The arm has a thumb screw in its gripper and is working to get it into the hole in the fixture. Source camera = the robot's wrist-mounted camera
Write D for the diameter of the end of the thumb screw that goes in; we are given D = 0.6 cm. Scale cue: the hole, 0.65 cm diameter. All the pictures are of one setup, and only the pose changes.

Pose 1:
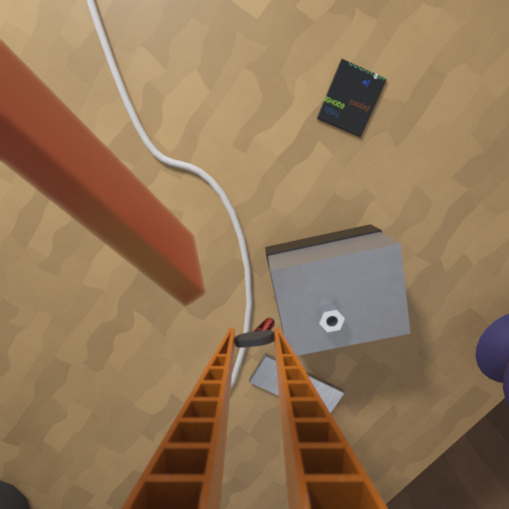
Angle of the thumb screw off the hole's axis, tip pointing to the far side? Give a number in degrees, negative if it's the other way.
17
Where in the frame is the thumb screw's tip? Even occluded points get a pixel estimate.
(269, 322)

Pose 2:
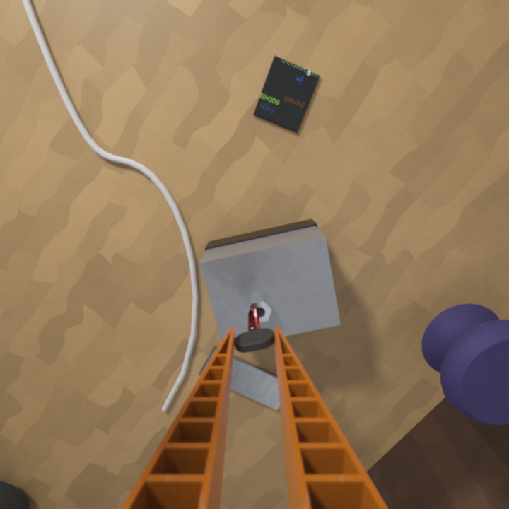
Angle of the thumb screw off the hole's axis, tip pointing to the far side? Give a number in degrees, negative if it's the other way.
2
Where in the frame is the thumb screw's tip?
(253, 313)

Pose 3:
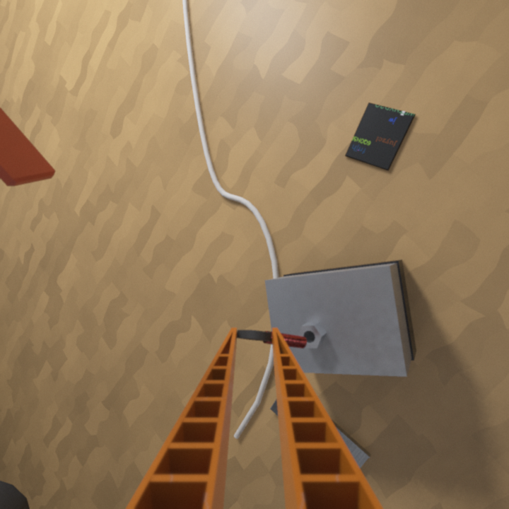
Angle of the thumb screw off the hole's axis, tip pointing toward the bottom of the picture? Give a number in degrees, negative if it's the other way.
15
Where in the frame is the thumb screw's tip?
(303, 342)
